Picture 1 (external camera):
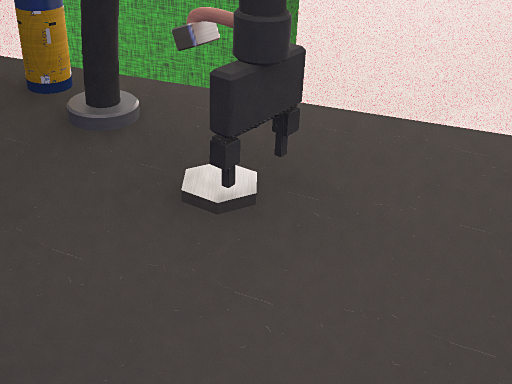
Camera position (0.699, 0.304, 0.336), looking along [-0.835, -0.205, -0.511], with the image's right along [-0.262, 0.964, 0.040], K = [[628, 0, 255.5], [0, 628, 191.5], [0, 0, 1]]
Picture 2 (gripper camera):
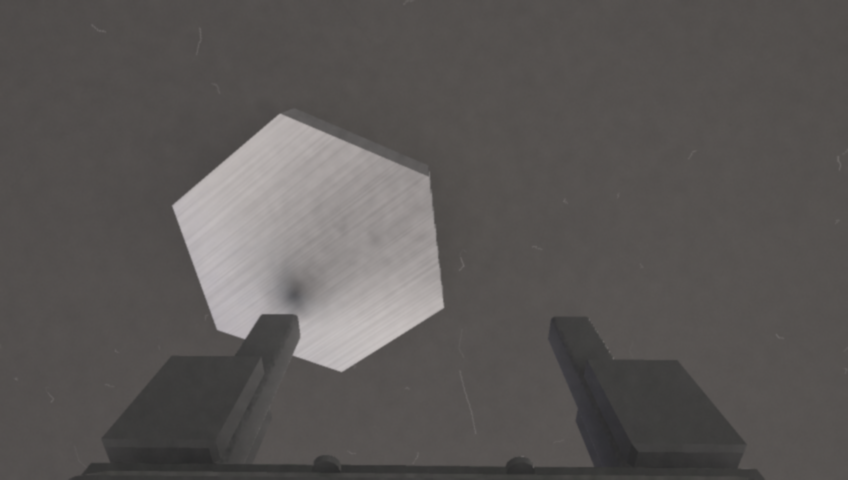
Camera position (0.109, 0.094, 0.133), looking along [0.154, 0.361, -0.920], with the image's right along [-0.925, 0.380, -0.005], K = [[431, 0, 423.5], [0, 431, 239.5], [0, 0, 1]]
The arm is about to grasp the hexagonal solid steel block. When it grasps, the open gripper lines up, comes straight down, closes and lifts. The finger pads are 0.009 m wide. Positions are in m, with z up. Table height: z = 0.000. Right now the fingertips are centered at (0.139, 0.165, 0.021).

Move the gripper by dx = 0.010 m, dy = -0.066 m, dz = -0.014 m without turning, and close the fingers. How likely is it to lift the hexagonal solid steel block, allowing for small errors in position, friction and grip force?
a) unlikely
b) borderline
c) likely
a
